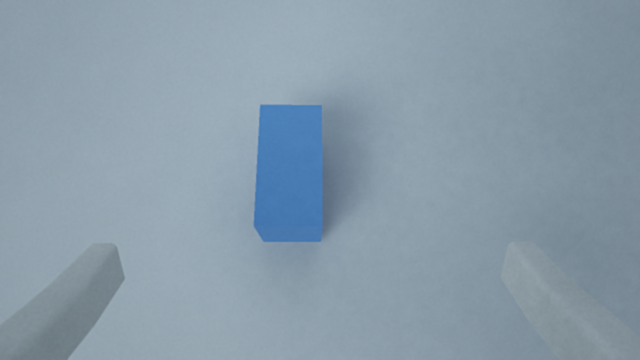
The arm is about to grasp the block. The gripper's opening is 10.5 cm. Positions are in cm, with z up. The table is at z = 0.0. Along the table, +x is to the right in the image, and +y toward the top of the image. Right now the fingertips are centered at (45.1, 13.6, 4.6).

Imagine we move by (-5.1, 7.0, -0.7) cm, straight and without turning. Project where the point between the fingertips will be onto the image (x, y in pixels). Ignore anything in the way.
(168, 60)

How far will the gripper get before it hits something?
All the way

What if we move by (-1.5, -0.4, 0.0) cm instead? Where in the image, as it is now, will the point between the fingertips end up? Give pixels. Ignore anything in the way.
(257, 276)

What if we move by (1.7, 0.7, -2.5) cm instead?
(365, 251)

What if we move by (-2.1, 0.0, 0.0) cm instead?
(236, 262)

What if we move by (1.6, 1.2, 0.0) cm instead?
(369, 221)

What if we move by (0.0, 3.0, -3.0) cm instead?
(314, 190)

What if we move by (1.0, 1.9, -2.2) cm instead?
(344, 213)
